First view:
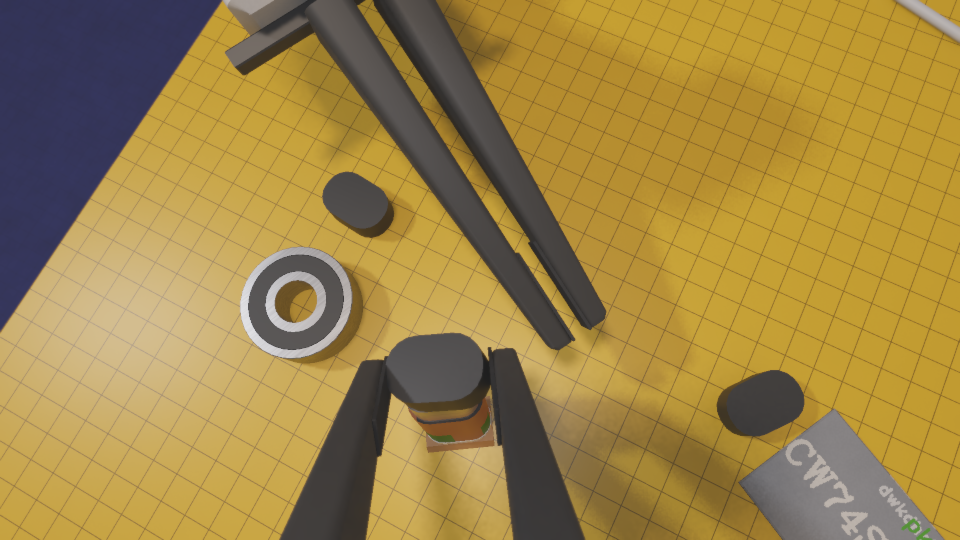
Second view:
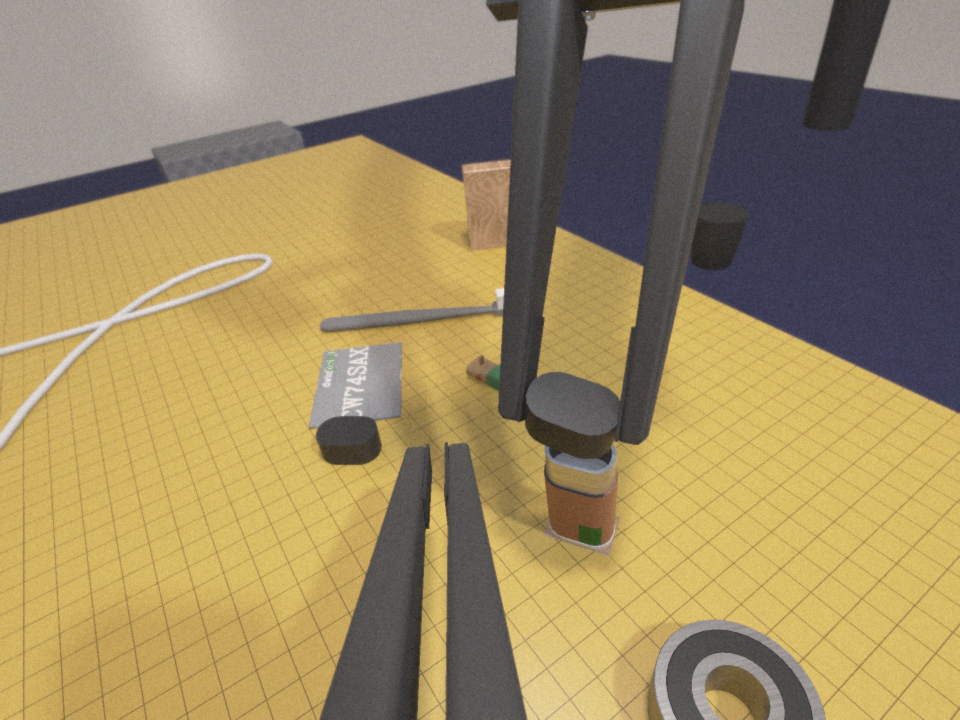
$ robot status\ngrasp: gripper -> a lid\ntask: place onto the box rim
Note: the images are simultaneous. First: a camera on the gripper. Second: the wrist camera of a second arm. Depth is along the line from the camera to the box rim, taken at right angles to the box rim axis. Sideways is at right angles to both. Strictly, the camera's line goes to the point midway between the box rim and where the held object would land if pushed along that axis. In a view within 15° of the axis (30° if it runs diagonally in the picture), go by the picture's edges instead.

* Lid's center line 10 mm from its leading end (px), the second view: (572, 408)
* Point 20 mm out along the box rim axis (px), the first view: (429, 370)
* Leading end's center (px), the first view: (445, 378)
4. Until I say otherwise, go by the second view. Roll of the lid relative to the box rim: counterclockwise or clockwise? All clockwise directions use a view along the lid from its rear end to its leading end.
Clockwise
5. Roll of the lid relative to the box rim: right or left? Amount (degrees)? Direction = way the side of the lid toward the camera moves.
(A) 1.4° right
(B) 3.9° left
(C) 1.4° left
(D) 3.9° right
B
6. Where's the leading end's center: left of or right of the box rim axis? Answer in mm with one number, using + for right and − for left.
-3.1
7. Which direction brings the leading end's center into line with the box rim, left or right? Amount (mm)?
3.1 mm right
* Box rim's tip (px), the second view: (580, 450)
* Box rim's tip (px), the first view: (439, 387)
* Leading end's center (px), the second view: (569, 427)
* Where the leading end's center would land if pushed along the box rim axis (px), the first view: (449, 387)
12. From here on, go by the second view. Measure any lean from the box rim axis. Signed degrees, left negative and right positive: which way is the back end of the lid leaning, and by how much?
+6.5°
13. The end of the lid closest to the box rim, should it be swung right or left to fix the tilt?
It should be swung right.
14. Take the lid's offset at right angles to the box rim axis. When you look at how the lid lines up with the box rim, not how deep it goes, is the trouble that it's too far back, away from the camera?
Yes
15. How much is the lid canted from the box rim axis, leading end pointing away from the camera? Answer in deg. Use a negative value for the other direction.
1.7
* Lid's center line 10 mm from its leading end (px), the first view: (436, 369)
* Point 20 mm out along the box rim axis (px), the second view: (579, 412)
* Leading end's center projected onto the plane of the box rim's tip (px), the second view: (570, 447)
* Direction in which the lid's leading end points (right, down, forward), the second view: [0.03, 0.65, 0.76]
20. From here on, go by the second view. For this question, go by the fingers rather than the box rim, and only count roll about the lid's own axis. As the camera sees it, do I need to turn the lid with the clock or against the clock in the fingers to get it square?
against
